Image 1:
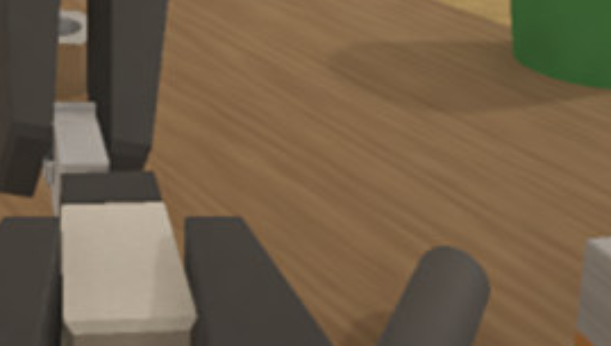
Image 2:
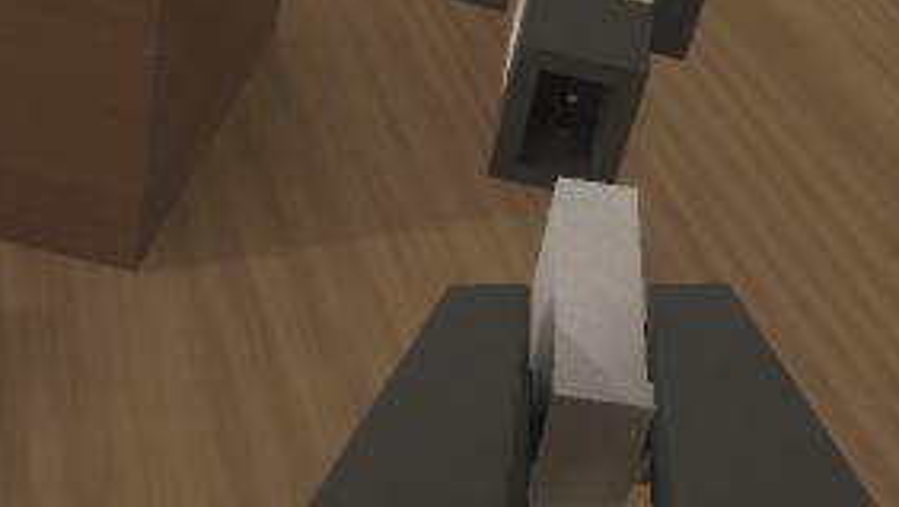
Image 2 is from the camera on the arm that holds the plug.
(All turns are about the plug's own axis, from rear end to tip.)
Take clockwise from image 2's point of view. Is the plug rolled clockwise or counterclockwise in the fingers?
clockwise
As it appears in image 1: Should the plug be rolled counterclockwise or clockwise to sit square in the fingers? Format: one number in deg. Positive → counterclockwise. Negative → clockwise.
-11
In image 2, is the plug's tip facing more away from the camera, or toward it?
away
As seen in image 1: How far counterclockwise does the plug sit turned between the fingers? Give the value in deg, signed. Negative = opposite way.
+11
